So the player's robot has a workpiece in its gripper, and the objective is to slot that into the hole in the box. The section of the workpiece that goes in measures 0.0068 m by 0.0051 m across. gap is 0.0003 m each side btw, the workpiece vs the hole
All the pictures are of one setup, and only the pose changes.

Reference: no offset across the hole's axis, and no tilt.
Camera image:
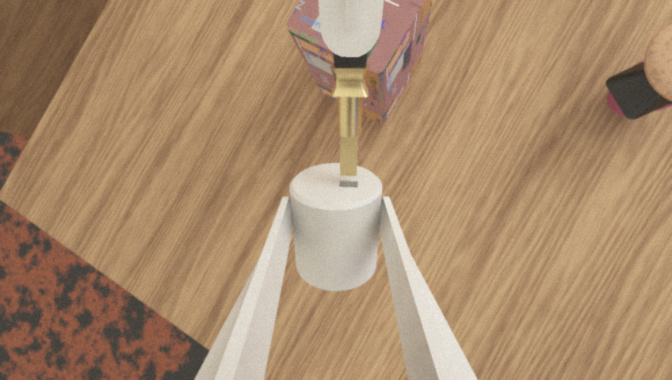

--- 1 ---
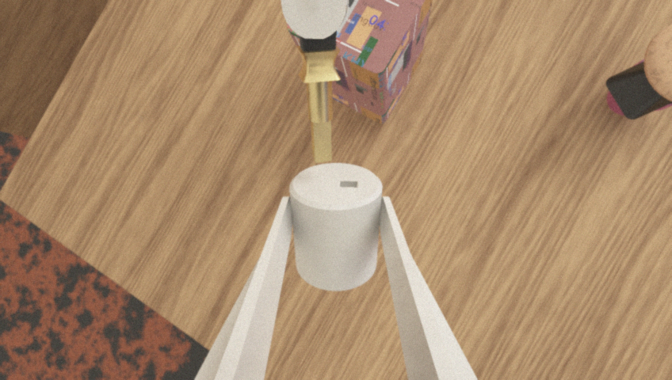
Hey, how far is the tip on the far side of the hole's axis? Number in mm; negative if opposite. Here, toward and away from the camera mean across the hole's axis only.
1.0
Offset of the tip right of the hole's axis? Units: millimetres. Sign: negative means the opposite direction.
-10.9
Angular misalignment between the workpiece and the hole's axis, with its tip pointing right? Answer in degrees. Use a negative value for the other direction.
0
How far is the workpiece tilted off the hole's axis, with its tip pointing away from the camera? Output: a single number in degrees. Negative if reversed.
4
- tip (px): (322, 159)
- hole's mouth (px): (348, 183)
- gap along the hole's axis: 10.9 mm

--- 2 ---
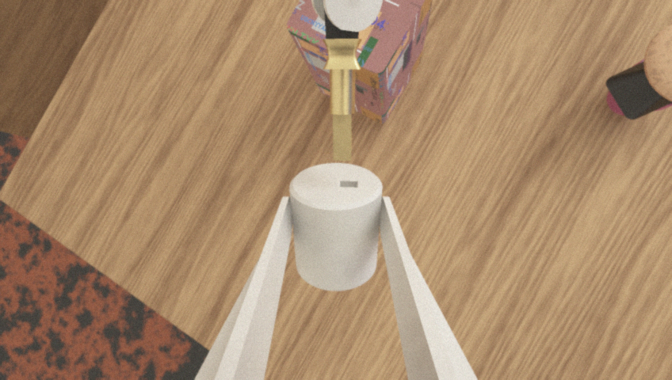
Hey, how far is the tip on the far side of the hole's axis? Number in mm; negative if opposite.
-4.0
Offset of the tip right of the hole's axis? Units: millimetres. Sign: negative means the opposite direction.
-2.6
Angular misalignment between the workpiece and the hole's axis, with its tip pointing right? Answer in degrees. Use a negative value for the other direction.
0
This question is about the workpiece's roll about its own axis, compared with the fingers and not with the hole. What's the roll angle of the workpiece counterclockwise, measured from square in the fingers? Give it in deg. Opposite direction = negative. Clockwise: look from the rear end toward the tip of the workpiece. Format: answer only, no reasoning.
-22
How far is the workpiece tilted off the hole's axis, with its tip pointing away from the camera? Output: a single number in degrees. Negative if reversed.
-9
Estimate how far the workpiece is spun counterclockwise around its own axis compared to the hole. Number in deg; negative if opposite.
1
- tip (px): (342, 158)
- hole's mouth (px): (348, 183)
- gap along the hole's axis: 13.3 mm

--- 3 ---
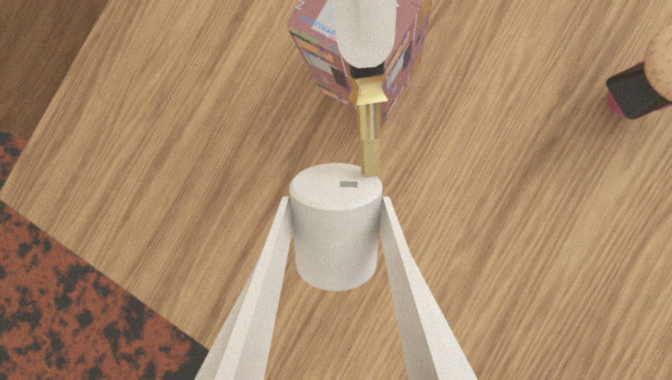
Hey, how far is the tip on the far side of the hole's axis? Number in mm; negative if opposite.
7.2
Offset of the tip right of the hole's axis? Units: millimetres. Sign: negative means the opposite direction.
9.3
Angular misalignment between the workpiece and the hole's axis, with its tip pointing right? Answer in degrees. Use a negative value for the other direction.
5
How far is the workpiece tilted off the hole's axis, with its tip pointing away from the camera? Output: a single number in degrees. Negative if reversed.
1
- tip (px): (370, 174)
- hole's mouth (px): (348, 183)
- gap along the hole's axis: 1.0 mm
